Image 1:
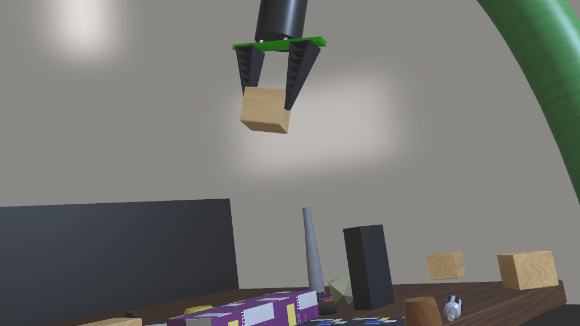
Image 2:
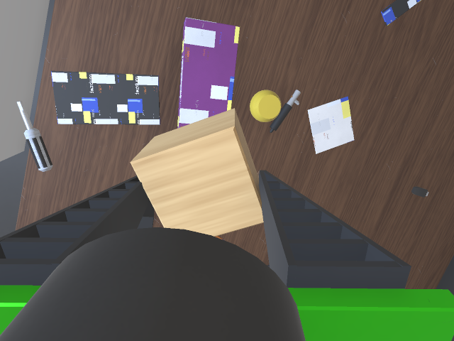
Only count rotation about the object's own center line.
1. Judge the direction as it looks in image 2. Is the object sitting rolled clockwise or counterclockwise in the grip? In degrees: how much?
Counterclockwise, 19°
